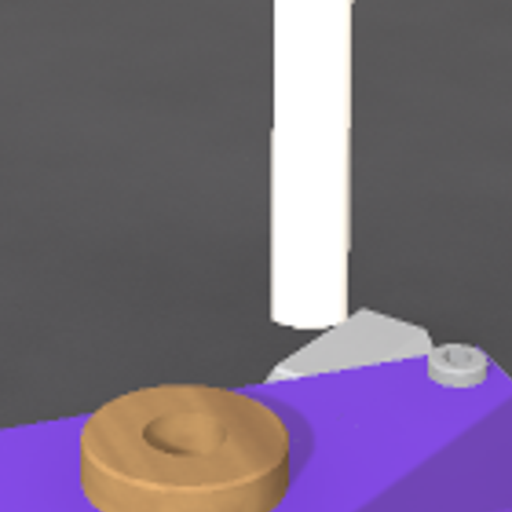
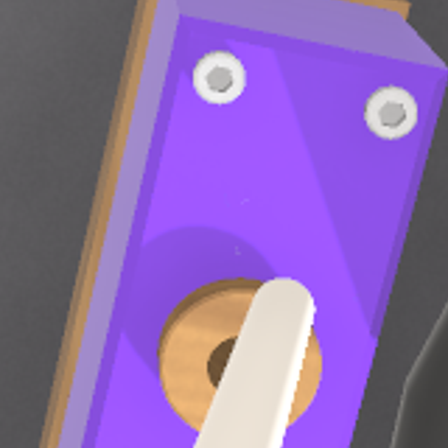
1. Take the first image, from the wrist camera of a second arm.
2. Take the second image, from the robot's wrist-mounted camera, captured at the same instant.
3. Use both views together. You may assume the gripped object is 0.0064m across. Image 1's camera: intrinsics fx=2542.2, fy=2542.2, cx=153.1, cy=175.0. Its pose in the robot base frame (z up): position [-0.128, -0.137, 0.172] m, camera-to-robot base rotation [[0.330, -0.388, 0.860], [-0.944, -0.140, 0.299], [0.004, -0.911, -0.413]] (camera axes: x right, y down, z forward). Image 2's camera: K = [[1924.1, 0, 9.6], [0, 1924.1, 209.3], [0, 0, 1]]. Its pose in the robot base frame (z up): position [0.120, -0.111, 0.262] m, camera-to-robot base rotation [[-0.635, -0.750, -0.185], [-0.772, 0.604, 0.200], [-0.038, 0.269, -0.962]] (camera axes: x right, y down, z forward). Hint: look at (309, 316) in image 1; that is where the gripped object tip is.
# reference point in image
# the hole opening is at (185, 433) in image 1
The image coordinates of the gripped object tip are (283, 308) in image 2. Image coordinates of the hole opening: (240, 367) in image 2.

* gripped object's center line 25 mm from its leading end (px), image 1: (312, 26)
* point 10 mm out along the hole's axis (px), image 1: (186, 330)
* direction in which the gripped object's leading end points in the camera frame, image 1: [0.00, 0.97, 0.23]
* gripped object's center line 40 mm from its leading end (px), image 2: (248, 413)
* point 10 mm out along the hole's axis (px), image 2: (247, 400)
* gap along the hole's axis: 10 mm
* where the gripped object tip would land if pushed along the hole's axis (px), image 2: (274, 279)
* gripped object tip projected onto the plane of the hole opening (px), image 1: (306, 419)
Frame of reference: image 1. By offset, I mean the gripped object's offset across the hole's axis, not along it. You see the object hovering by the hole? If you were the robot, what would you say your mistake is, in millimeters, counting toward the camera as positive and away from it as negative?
-3 mm
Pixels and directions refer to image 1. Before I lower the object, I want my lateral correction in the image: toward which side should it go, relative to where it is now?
The left.
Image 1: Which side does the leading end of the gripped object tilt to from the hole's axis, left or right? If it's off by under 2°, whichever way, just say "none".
none
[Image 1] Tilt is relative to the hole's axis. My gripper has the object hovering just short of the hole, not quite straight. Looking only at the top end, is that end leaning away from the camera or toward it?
Away from the camera.
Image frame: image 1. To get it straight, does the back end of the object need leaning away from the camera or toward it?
Toward the camera
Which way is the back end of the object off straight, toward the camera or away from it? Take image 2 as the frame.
Toward the camera, by 8°.
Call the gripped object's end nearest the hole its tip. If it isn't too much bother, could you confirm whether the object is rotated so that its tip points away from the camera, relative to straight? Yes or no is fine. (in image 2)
Yes
